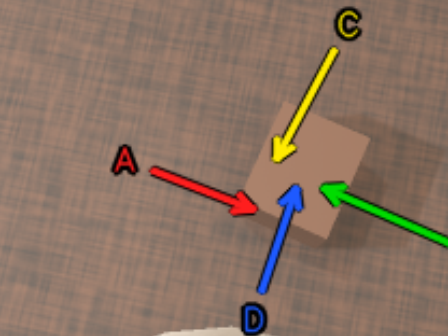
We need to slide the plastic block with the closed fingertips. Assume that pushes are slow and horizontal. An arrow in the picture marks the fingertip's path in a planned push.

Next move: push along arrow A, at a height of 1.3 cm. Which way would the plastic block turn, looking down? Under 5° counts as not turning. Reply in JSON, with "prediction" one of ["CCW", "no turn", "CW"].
{"prediction": "CCW"}

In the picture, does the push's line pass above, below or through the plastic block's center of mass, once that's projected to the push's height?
Below it

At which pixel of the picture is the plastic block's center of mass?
[300, 177]

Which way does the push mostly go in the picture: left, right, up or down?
right
